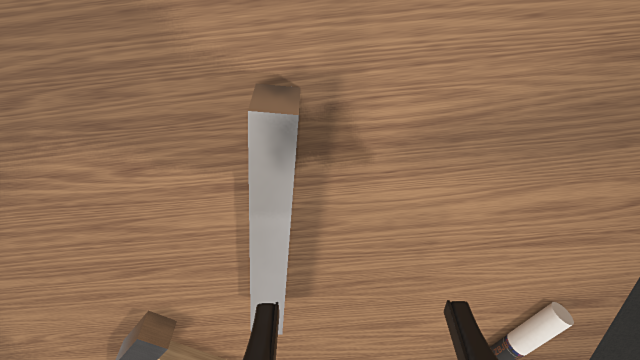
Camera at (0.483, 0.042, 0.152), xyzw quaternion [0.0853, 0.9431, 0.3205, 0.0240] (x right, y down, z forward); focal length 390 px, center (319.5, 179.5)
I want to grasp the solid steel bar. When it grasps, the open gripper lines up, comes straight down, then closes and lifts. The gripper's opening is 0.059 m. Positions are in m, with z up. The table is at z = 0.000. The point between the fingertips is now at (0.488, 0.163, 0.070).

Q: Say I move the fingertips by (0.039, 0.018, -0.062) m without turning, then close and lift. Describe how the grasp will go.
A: It's held firmly, and lifts cleanly.
